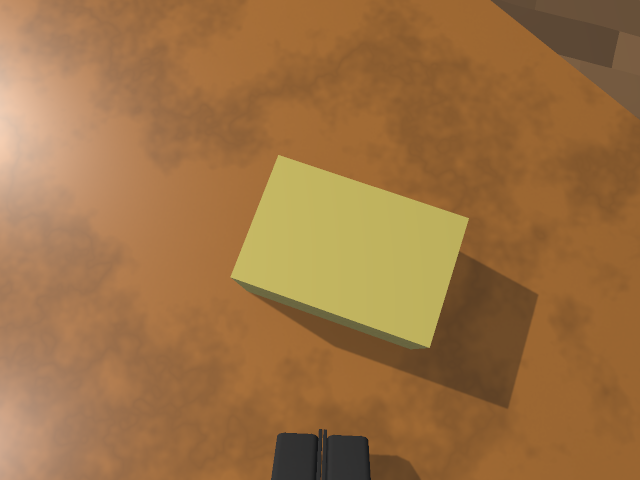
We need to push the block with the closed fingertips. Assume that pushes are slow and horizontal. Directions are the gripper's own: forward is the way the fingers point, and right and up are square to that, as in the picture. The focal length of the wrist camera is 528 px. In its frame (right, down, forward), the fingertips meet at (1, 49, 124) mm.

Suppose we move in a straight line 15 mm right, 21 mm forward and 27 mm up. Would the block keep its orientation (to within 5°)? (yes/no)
no
